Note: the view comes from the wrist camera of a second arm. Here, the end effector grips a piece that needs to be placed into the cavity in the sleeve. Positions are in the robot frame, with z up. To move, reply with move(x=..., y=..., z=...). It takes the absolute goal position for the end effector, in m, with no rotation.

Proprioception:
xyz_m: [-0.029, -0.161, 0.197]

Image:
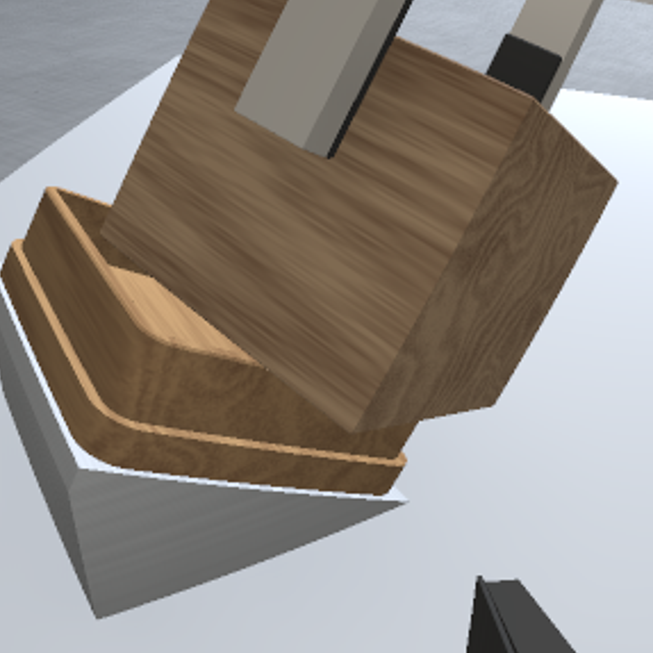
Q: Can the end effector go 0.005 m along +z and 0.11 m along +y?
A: move(x=-0.029, y=-0.051, z=0.202)
